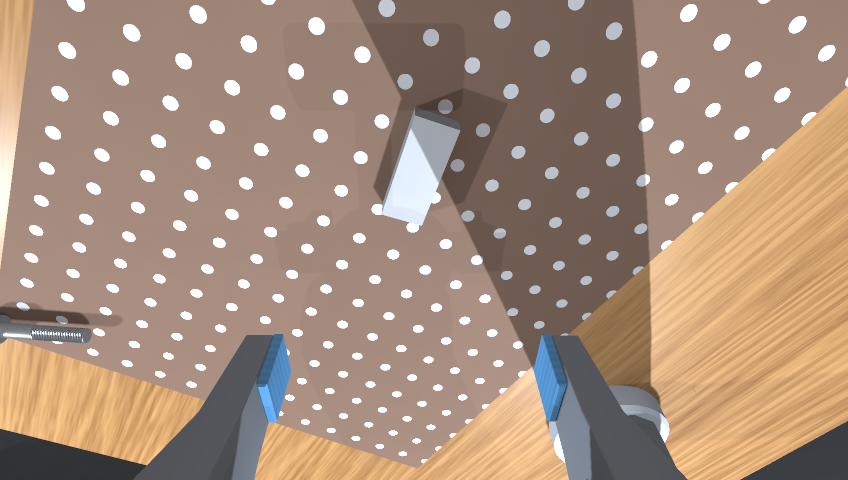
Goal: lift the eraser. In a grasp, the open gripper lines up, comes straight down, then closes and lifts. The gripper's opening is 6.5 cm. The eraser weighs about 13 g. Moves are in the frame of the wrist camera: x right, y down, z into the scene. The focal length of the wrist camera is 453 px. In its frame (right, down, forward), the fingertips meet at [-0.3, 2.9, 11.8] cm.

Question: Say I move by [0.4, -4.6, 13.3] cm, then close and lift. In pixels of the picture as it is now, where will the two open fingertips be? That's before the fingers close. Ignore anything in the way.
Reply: [367, 210] and [484, 210]

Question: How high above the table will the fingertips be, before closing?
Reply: 0.6 cm

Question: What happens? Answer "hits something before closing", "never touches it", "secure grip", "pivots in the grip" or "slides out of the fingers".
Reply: secure grip

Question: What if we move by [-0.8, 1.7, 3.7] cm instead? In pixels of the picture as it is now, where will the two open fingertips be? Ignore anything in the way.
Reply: [296, 375] and [486, 374]

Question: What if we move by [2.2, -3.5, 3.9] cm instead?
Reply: [385, 222] and [572, 223]
